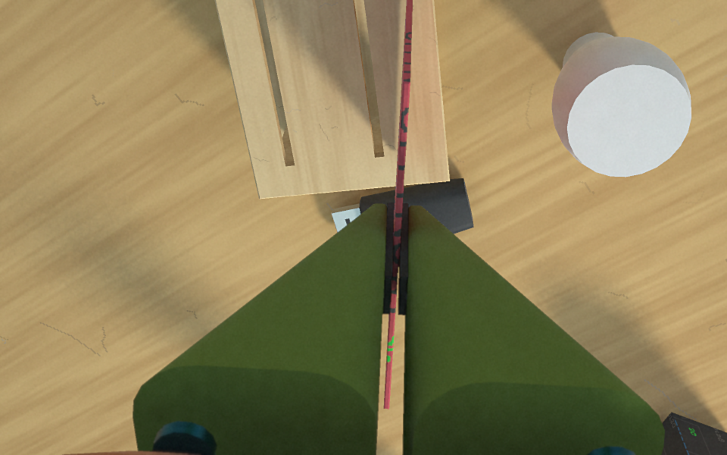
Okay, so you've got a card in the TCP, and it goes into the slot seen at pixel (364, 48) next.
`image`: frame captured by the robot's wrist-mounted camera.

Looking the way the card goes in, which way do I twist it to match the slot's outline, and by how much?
Counterclockwise, 9.3°
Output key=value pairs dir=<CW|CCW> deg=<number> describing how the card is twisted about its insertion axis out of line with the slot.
dir=CW deg=9.3
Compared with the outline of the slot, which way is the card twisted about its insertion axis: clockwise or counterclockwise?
It's twisted clockwise.
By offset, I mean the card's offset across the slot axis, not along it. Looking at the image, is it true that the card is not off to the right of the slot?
No
